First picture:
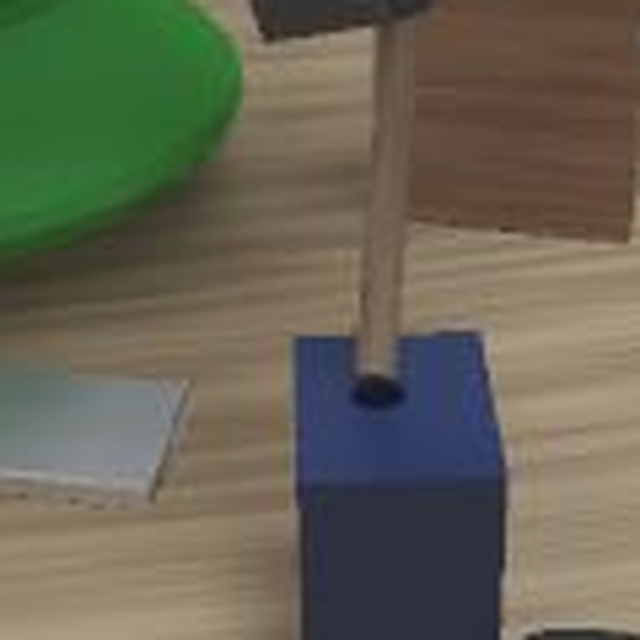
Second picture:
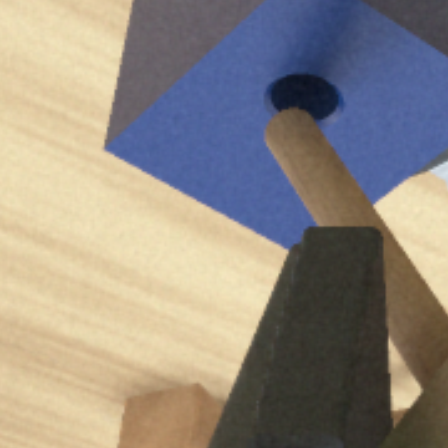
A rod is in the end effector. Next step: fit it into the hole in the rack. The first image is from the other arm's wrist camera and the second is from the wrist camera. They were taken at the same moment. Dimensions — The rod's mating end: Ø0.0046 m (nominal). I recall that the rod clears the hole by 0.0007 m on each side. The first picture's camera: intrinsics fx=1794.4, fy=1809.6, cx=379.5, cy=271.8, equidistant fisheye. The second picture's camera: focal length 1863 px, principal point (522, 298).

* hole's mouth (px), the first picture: (378, 392)
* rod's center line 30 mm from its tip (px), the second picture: (407, 309)
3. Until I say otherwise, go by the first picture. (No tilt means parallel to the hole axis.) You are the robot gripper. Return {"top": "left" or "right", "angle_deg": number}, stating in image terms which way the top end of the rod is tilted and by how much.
{"top": "right", "angle_deg": 5}
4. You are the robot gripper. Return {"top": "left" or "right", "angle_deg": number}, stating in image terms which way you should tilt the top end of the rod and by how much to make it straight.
{"top": "left", "angle_deg": 5}
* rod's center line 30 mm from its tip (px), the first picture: (394, 109)
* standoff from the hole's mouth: 3.2 mm
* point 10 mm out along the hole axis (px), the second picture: (294, 186)
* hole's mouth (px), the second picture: (304, 102)
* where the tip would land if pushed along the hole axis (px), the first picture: (375, 397)
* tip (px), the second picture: (290, 132)
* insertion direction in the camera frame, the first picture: [0.00, 0.87, 0.49]
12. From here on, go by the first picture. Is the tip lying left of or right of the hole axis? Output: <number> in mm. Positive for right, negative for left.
-0.4
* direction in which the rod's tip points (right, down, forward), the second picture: [-0.39, -0.51, 0.76]
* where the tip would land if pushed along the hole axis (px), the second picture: (293, 106)
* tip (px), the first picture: (375, 373)
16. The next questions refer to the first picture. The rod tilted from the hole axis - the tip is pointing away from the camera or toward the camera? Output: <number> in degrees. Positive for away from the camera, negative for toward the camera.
-29
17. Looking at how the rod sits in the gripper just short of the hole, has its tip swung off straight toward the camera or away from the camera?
Its tip has swung 29° toward the camera.
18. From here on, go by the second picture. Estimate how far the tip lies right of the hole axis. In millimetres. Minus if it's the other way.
-0.9
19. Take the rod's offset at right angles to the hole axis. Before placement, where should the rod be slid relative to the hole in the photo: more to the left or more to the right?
It should be slid more to the right.
